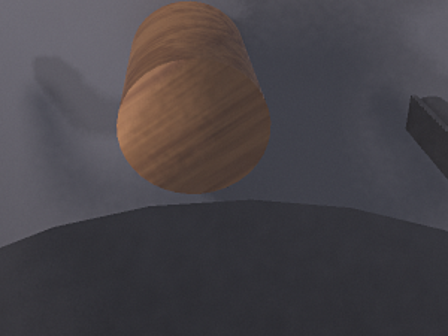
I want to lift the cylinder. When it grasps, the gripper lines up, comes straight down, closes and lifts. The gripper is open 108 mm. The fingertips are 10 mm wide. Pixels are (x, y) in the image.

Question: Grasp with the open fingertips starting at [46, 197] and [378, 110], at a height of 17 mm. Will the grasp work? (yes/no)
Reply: no
